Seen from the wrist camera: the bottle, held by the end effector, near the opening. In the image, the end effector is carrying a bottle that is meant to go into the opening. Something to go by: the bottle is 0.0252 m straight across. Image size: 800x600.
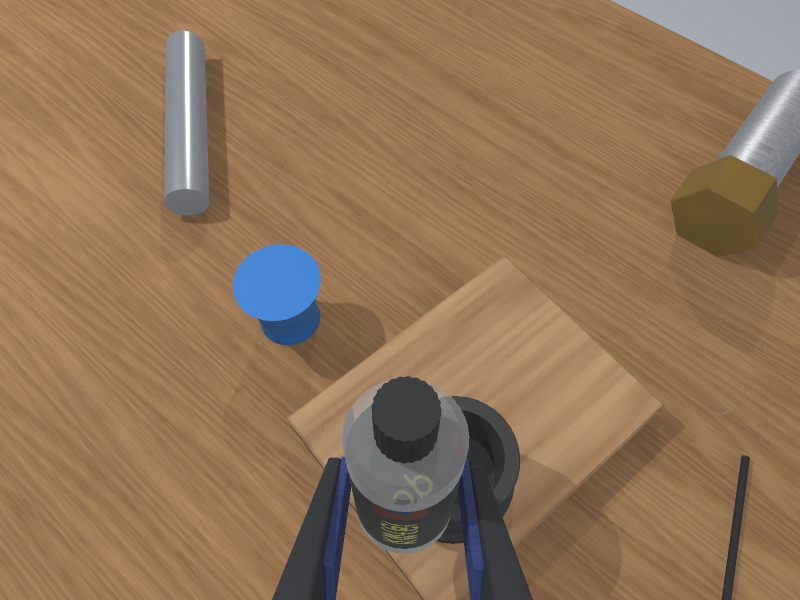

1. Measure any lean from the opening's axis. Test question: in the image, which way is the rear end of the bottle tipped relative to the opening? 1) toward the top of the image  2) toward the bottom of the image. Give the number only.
1
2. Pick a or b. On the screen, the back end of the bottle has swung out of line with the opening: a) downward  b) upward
b
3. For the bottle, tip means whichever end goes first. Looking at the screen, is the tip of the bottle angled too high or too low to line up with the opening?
Too low
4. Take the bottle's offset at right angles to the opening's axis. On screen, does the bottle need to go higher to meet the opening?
Yes
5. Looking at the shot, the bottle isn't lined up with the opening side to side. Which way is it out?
Left
